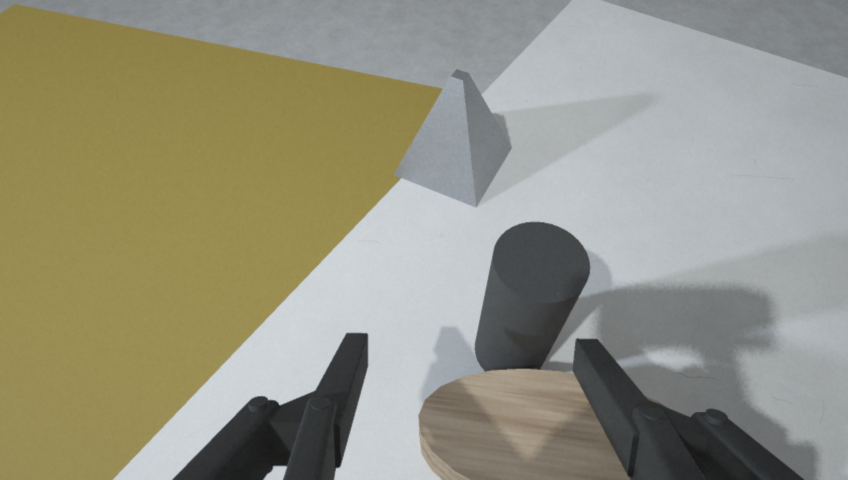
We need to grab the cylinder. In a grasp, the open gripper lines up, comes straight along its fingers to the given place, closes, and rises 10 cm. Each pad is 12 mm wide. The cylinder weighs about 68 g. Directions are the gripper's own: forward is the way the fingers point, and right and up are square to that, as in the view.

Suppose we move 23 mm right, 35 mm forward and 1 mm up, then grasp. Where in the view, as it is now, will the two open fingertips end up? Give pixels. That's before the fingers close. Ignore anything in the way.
[437, 306] and [608, 310]

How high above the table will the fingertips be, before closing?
52 mm

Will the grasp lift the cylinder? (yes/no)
yes

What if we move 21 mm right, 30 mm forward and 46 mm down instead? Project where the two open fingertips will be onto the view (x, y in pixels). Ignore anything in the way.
[430, 417] and [595, 422]

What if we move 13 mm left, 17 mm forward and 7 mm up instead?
[339, 309] and [527, 313]

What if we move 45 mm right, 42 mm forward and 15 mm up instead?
[491, 269] and [660, 273]

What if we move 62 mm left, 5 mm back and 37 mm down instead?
[189, 449] and [385, 455]

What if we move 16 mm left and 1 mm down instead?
[319, 350] and [524, 356]

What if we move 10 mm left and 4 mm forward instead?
[340, 343] and [540, 348]

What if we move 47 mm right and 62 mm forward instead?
[489, 288] and [640, 291]

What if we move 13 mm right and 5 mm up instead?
[407, 338] and [614, 343]
